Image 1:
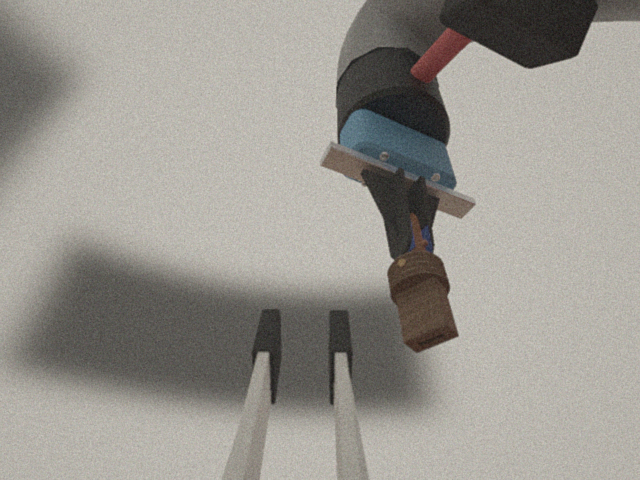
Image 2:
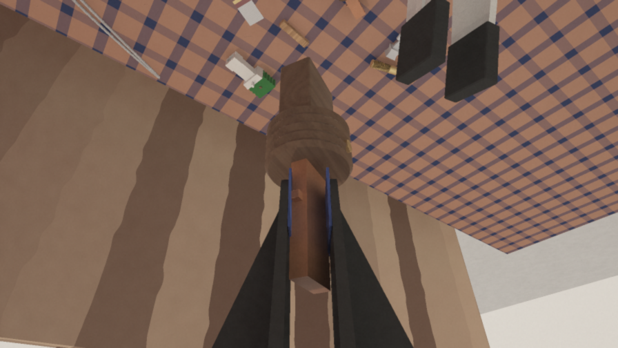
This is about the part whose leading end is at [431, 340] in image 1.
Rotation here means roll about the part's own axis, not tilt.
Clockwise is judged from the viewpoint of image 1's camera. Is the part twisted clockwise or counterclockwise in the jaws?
Clockwise

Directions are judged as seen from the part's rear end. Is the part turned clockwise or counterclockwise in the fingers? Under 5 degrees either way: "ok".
Counterclockwise
